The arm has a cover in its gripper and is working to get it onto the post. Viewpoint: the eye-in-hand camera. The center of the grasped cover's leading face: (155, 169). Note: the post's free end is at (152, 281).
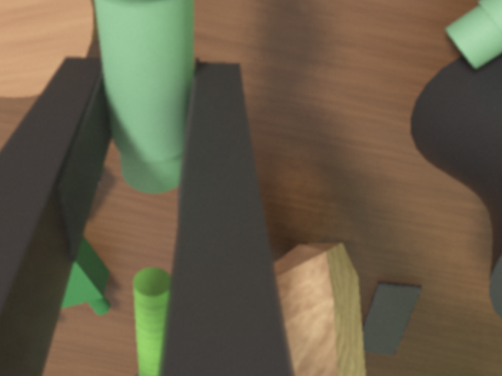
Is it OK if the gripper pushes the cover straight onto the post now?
Not yet. Tilt the cover's tail end 9° away from the camera, pivoting on its leading end. Move the cover 1 mm left and 5 mm towards the camera. Then slide it straight on.
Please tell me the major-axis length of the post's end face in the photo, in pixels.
39
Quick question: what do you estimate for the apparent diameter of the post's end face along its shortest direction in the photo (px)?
29
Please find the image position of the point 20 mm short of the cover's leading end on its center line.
(150, 89)
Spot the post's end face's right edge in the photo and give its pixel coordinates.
(171, 280)
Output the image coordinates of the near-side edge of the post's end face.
(152, 296)
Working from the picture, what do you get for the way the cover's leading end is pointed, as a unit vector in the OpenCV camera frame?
[0.03, 0.73, 0.69]
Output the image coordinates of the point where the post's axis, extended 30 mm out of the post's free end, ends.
(148, 170)
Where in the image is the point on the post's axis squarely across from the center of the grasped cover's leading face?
(149, 186)
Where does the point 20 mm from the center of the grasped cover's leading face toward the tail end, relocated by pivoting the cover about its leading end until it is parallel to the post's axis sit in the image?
(152, 79)
